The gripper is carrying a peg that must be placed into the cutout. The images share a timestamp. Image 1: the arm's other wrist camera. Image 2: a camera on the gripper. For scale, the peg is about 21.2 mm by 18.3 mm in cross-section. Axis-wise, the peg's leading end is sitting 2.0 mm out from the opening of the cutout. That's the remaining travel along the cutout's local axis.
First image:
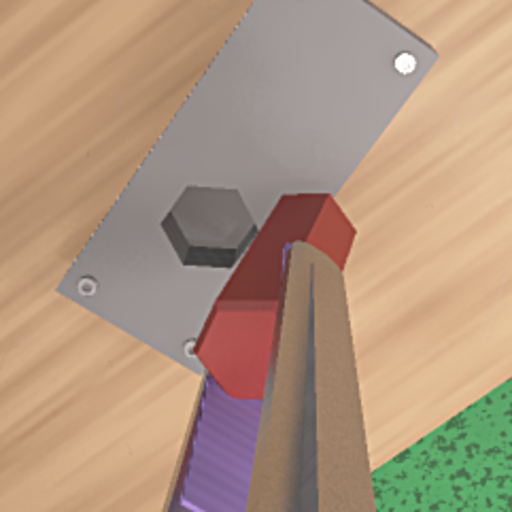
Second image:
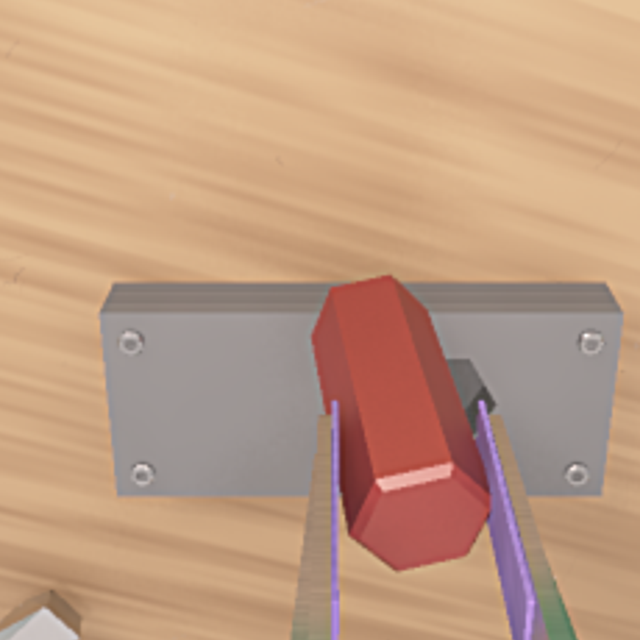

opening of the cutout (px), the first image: (209, 227)
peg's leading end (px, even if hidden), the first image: (311, 230)
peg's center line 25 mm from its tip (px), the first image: (285, 282)
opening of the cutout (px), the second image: (437, 404)
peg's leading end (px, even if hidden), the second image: (368, 319)
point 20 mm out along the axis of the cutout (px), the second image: (447, 465)
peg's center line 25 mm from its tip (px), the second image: (392, 408)
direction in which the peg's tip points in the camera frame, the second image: [-0.13, -0.53, 0.84]
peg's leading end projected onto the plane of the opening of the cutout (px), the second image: (367, 314)
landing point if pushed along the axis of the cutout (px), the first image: (311, 226)
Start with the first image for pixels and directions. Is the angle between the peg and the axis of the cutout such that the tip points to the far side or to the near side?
near side
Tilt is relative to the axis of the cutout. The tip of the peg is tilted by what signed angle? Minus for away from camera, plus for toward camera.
+3°
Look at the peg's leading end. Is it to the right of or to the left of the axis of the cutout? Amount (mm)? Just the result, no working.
22 mm right
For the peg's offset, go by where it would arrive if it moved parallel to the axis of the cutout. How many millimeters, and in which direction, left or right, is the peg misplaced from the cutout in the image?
22 mm, right
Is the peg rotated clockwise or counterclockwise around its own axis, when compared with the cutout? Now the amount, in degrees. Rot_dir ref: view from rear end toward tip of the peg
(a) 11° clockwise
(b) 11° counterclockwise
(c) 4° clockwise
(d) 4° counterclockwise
b
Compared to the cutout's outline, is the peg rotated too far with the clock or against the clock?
against
